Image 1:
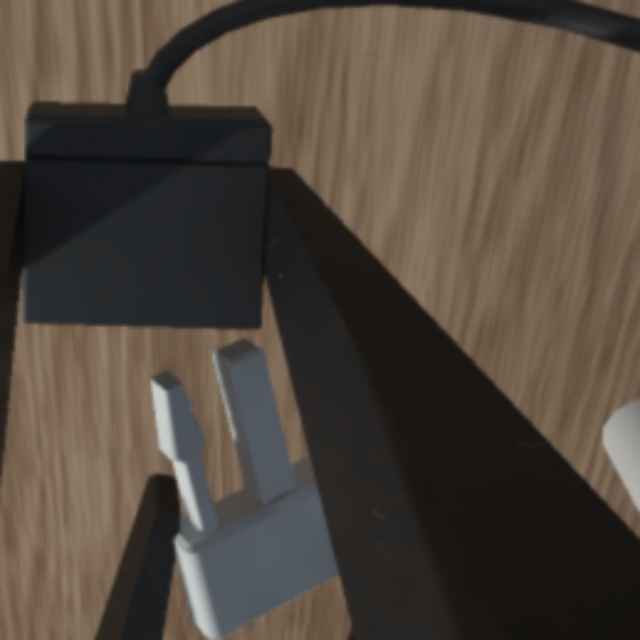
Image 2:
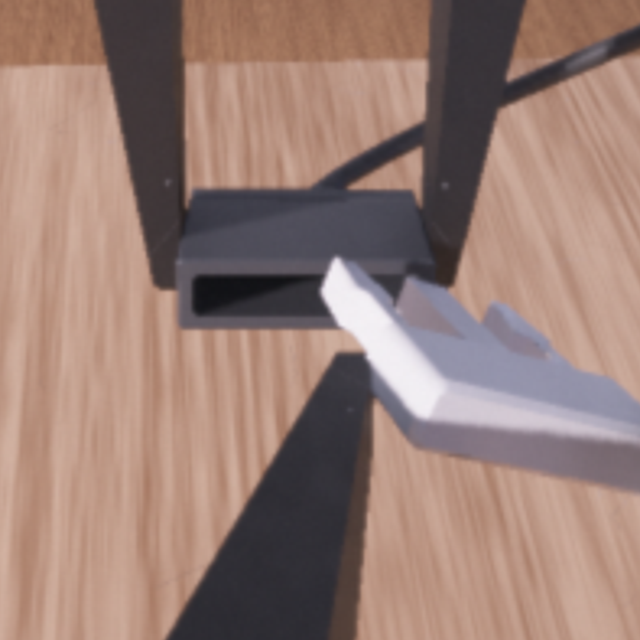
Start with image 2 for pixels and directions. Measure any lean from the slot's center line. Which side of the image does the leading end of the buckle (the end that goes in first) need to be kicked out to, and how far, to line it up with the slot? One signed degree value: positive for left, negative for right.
-16°
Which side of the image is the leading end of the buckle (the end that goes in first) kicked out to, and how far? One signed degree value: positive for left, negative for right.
16°
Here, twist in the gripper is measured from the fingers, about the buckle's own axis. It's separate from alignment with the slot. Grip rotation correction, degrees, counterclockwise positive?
+23°
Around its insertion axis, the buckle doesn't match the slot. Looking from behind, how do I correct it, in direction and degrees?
Counter-clockwise by 21°
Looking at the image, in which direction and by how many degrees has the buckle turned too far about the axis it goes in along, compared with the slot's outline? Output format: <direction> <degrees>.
clockwise 21
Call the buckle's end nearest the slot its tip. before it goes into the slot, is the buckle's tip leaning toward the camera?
yes
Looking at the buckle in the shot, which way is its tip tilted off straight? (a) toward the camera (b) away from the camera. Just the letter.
a
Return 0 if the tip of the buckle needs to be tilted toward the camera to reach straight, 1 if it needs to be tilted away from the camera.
1
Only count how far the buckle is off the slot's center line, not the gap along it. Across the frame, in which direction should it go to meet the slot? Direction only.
left
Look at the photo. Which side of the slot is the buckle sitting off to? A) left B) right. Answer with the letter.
B
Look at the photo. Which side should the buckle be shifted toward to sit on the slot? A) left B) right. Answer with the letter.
A
